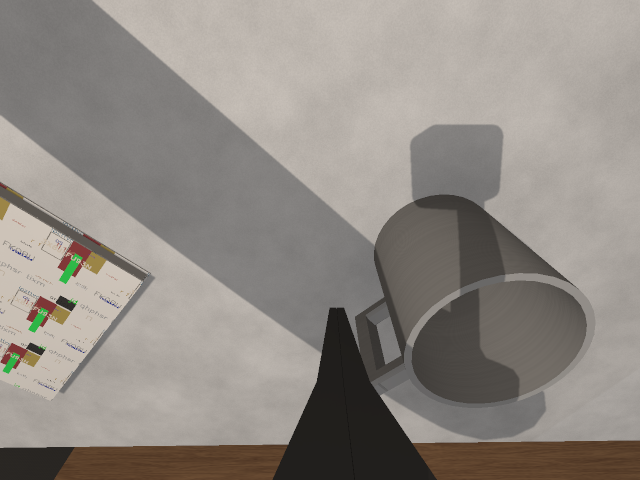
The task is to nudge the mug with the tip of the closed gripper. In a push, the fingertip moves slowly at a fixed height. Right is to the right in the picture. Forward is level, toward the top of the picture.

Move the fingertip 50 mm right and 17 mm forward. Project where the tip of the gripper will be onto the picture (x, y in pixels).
[433, 288]

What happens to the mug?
It slides, and turns clockwise by about 15° (seen from above).
